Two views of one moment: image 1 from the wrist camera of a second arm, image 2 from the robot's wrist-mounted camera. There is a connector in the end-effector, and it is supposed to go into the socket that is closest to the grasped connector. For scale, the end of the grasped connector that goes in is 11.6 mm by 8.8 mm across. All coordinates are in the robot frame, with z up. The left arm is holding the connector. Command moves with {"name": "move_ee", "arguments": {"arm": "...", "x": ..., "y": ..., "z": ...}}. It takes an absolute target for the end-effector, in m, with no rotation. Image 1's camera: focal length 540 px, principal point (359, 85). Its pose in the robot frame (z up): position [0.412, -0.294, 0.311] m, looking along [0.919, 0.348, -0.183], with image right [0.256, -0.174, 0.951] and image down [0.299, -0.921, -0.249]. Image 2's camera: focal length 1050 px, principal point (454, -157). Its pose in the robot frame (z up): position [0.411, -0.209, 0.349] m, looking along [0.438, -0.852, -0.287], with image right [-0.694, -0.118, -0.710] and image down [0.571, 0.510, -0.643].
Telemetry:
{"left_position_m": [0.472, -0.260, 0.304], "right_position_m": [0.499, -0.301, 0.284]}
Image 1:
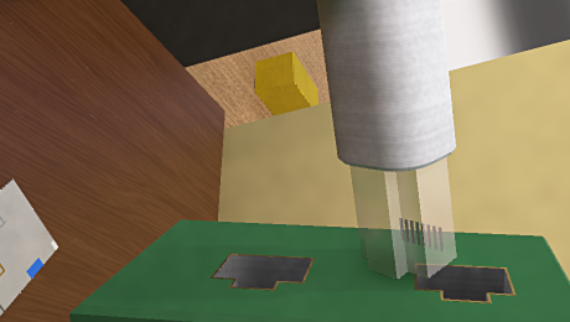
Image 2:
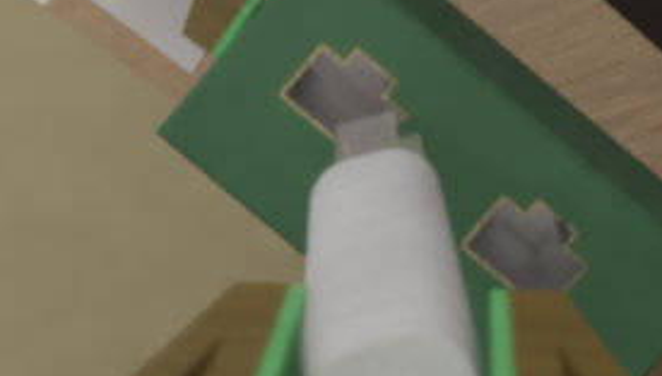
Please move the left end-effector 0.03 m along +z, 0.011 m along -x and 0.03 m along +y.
{"name": "move_ee", "arguments": {"arm": "left", "x": 0.461, "y": -0.230, "z": 0.334}}
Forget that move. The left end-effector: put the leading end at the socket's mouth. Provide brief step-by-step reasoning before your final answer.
Now at [0.472, -0.260, 0.304]
Move by [-0.001, -0.004, 0.007]
x: 0.472 - 0.001 = 0.471
y: -0.260 - 0.004 = -0.264
z: 0.304 + 0.007 = 0.311
Answer: {"name": "move_ee", "arguments": {"arm": "left", "x": 0.471, "y": -0.264, "z": 0.311}}
